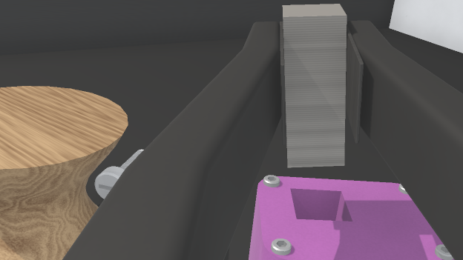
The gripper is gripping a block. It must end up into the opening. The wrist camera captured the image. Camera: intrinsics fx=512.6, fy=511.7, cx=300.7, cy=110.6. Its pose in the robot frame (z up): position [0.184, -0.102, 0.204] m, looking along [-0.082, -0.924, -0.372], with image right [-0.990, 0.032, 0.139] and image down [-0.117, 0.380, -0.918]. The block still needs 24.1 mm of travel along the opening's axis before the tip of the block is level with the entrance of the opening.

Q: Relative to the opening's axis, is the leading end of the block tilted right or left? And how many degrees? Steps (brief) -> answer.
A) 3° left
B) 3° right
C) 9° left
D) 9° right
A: Leading end at x=314, y=153
30 mm back along its center line: x=313, y=66
If it were straight, that would be at x=328, y=67
The difference has a component of 15.2 px left
At about 3.25 px/mm, that's 15.2 / 3.25 = 4.7 mm
Its upper end leans asin(4.7 / 30) = 9° that way, so its leading end points right
So: D
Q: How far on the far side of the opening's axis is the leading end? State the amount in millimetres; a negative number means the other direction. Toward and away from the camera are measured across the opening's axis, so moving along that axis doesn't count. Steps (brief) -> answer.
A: Leading end at x=314, y=153, opening at x=320, y=204
Gap along the axis ≈ 24.1 mm
Pushed straight in, it lands at x=303, y=215
Its miss has a component of 13.8 px closer to the camera
Scale that way ≈ 1.53 px/mm
Offset = 13.8 / 1.53 = 9.0 mm
So: -9.0
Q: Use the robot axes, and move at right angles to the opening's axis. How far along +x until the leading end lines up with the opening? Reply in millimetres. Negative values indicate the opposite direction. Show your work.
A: Move right ≈ 5.0 mm, along [-0.99, 0.15, 0.00]
Move farther from the camera ≈ 9.0 mm, along [-0.15, -0.99, 0.00]
x: 5.0 × -0.99 + 9.0 × -0.15 = -6.3 mm
So: -6.3
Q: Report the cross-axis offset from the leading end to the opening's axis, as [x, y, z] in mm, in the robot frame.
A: [-6.3, -8.2, 0.0]
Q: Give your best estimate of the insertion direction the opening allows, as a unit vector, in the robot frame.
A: [0.00, 0.00, -1.00]
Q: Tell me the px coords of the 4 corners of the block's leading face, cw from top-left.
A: x=286, y=143, x=338, y=141, x=344, y=165, x=287, y=167
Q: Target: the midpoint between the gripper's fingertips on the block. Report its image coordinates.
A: x=312, y=55
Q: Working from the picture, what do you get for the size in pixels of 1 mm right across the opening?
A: 2.8
